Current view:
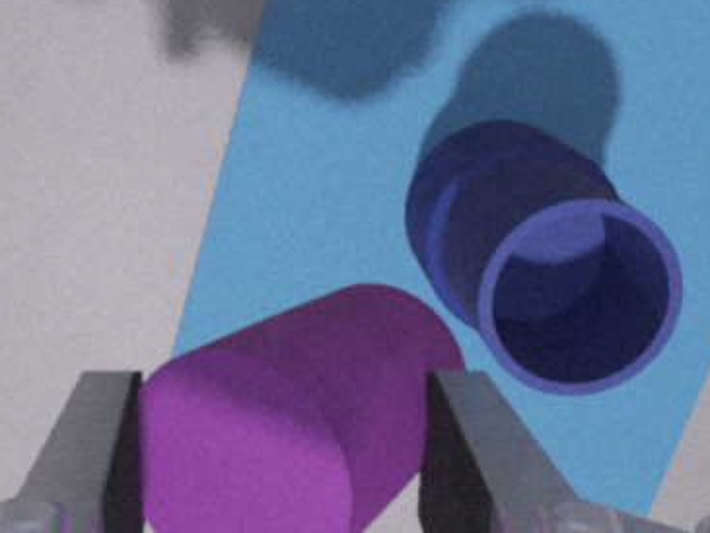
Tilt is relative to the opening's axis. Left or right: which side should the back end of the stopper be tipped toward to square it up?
Right
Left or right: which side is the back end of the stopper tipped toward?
Left
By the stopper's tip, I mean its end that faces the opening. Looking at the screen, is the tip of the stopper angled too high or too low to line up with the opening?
Too high
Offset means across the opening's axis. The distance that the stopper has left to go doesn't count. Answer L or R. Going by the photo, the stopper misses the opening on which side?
L
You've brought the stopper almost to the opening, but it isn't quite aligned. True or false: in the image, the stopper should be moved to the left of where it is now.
False
